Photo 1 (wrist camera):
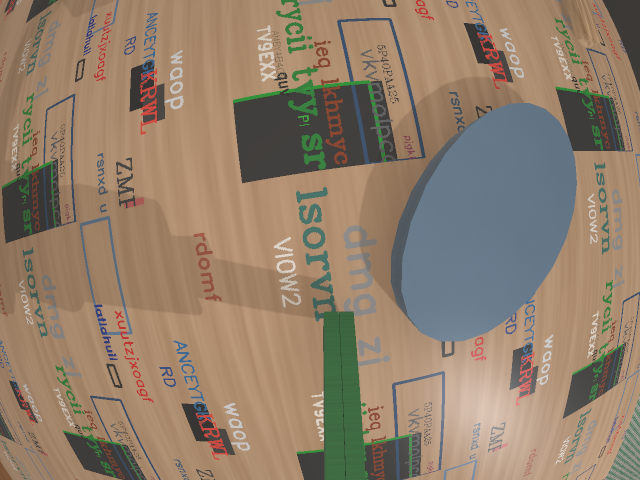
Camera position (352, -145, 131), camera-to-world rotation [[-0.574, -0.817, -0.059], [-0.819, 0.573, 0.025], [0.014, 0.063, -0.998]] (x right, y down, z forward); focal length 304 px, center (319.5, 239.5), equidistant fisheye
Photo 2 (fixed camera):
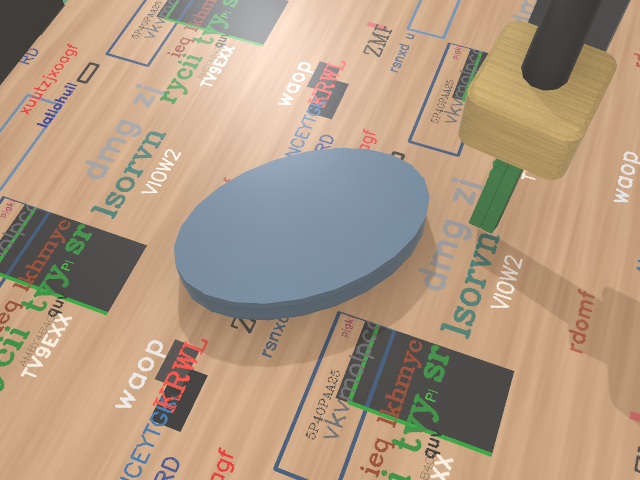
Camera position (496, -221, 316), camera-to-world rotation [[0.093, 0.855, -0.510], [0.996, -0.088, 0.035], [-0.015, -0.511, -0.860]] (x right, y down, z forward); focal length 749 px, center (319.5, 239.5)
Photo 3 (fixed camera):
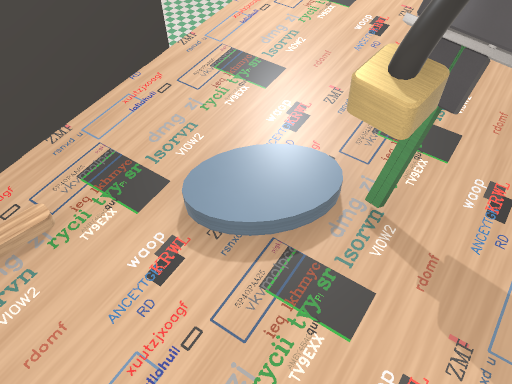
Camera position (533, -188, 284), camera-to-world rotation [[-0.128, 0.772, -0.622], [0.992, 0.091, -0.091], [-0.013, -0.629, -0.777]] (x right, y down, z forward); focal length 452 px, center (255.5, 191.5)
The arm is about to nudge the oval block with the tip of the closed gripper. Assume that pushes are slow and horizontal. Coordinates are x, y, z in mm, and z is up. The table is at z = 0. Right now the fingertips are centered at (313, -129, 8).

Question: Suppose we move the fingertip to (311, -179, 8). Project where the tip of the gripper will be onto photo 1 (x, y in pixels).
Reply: (435, 255)

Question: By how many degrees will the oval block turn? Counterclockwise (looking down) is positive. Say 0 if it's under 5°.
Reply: 0
